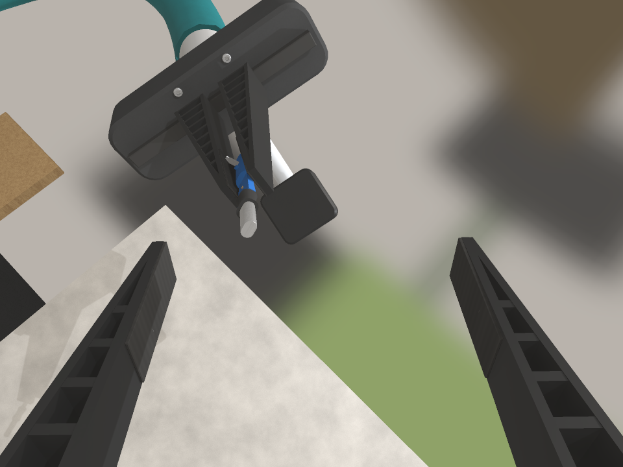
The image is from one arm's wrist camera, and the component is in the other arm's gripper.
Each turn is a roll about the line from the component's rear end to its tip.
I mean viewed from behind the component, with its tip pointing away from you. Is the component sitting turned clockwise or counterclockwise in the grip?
Clockwise
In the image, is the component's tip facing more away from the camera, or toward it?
Toward
